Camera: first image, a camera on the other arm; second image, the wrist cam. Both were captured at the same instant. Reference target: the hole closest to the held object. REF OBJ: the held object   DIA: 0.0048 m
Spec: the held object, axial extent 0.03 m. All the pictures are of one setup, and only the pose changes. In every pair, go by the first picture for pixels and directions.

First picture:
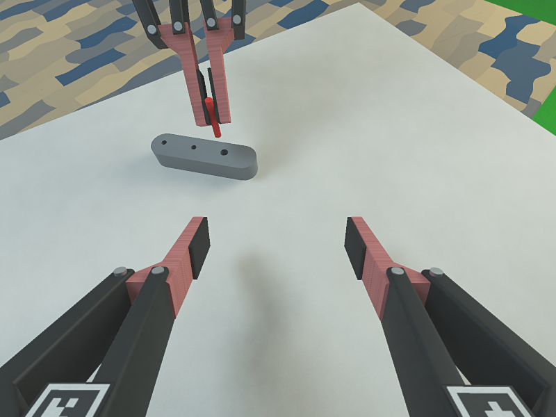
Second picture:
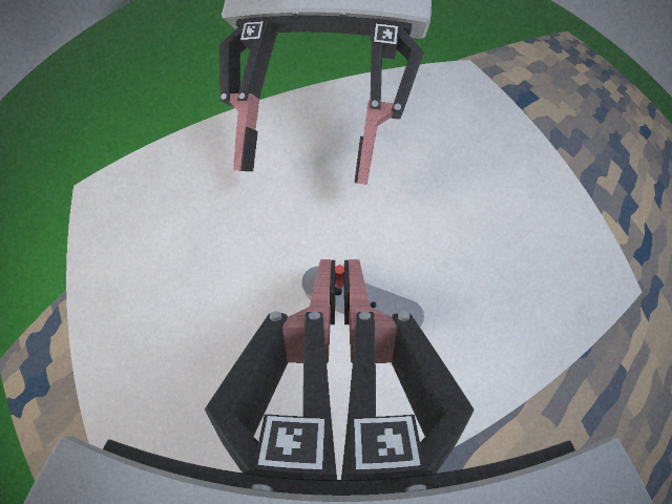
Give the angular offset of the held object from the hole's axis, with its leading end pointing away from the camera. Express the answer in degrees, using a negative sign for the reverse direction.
-2
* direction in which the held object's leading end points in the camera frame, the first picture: [0.03, 0.51, 0.86]
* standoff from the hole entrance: 17 mm

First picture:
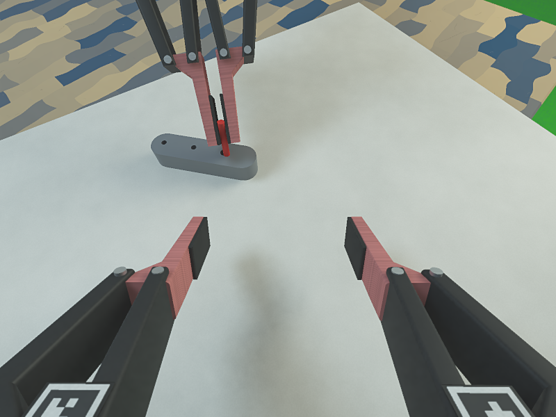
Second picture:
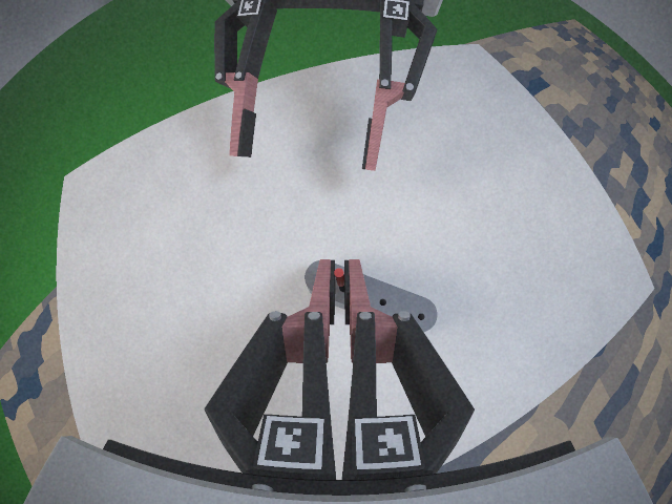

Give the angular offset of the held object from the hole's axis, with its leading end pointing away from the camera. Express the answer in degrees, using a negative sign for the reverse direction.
-5
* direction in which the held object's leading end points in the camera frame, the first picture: [0.00, 0.57, 0.82]
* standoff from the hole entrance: 0 mm

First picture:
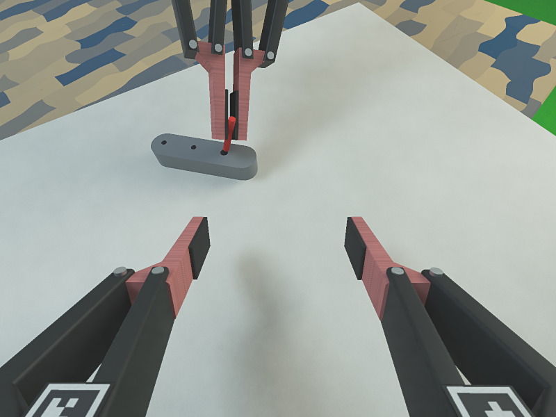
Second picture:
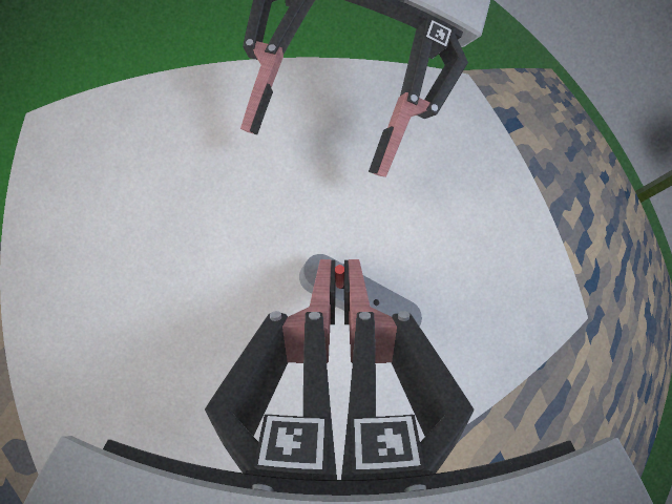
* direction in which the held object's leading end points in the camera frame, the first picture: [-0.27, 0.50, 0.82]
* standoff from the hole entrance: 2 mm

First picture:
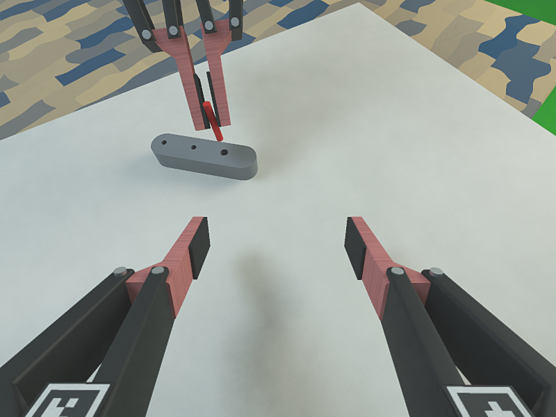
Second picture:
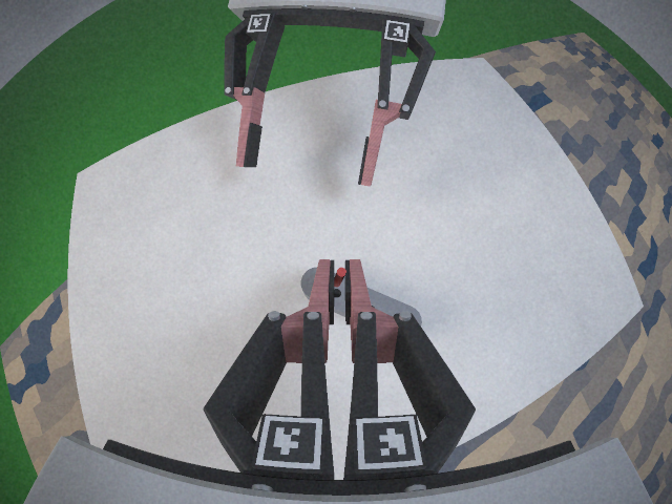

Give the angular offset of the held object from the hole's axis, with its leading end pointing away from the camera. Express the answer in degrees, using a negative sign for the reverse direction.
-5
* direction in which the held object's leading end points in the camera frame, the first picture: [0.13, 0.52, 0.84]
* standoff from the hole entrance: 17 mm

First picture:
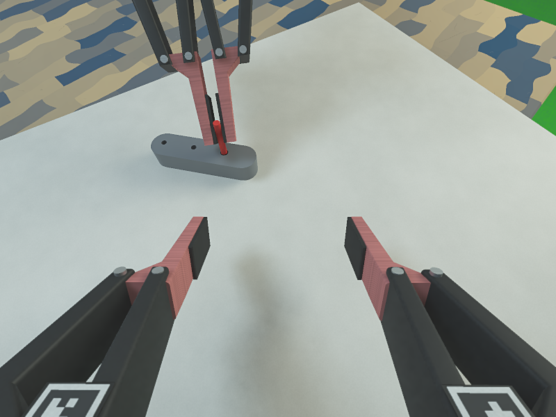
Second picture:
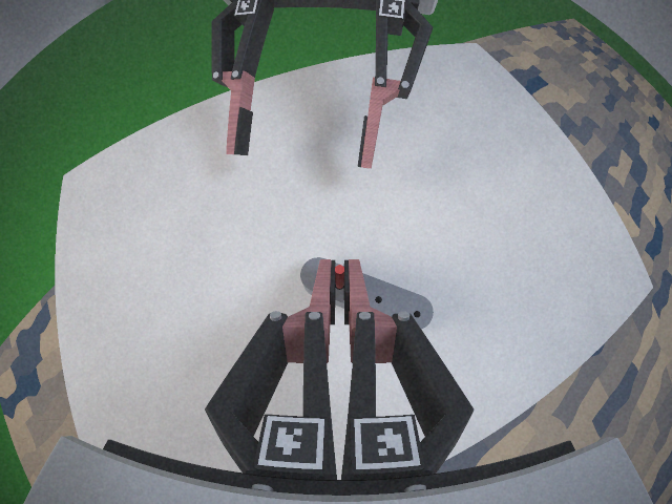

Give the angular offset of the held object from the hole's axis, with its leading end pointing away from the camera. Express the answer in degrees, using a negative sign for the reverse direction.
0
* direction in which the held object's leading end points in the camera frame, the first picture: [0.02, 0.48, 0.88]
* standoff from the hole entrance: 0 mm
